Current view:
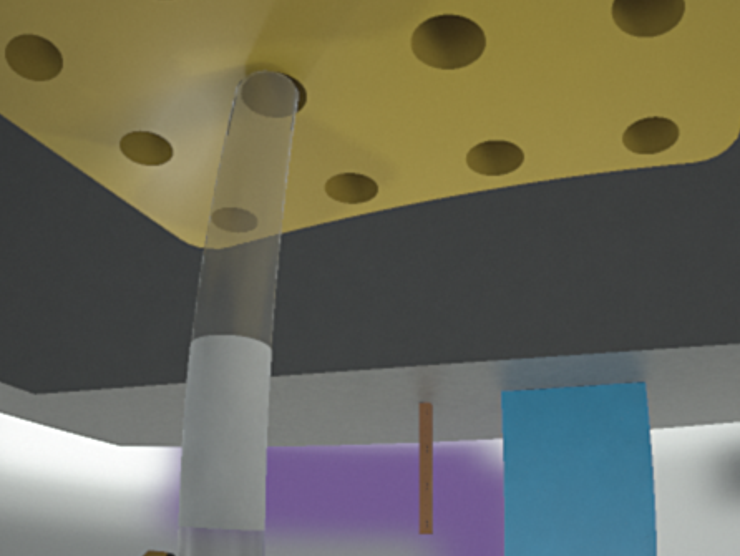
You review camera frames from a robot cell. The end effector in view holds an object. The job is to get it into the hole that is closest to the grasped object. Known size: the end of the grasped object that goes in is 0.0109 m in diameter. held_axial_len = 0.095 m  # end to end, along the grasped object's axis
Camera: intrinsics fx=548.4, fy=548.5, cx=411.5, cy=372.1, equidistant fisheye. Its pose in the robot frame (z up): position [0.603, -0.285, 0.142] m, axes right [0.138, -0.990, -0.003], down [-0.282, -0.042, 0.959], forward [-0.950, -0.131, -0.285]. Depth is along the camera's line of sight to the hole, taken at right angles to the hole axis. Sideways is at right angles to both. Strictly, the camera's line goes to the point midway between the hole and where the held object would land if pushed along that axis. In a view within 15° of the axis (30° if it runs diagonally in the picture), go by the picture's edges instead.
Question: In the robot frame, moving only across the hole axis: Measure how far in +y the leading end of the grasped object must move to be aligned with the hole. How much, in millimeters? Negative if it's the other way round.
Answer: -0.7
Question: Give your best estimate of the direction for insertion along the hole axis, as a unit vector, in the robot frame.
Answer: [0.00, 0.00, -1.00]
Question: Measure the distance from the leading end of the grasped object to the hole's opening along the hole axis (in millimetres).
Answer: 1.8 mm
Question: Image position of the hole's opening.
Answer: (273, 95)
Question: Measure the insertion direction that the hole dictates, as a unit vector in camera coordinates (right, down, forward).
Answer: [0.00, -0.96, 0.28]
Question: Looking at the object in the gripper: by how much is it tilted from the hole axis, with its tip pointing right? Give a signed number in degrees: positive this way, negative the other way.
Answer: -1
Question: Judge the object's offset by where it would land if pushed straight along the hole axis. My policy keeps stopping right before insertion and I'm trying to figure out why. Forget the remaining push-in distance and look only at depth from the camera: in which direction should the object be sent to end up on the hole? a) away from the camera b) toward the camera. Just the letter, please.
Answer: a
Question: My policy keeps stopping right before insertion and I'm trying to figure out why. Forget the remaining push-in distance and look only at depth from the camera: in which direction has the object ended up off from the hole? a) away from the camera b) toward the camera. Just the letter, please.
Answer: b
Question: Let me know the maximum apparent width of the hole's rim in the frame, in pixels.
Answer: 66 px
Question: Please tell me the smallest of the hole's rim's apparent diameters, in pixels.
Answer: 45 px
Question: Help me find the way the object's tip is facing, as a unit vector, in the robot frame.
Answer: [0.00, 0.02, -1.00]
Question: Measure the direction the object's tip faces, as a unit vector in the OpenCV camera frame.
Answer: [-0.02, -0.96, 0.28]
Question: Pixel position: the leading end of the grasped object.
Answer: (267, 90)
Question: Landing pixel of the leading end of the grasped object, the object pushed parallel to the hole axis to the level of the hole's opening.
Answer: (268, 84)
